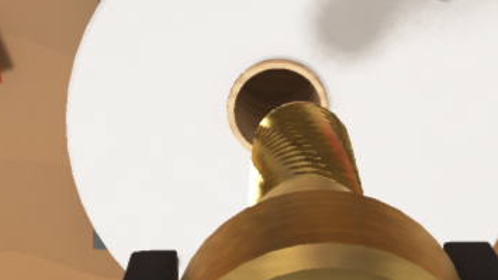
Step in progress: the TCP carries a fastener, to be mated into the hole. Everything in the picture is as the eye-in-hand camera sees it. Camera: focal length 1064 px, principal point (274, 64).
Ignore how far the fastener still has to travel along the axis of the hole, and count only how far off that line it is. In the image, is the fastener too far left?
No
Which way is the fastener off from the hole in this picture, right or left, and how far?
Right, 2.5 mm
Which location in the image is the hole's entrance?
(277, 111)
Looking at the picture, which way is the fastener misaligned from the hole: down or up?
Up
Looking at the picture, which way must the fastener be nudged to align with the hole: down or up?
Down
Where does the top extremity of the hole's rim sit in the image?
(277, 67)
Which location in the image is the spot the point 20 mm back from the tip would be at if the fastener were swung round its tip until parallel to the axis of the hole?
(308, 186)
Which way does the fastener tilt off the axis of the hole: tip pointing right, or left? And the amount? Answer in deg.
1° right
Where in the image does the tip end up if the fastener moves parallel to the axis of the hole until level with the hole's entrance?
(290, 90)
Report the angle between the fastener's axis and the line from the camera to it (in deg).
17
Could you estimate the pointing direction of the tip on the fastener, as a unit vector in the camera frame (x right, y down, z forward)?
[-0.01, -0.22, 0.98]
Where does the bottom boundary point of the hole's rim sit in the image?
(277, 153)
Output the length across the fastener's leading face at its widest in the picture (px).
91
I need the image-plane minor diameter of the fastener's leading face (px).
86
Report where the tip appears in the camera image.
(300, 147)
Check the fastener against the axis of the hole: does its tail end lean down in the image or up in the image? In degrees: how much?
1° down
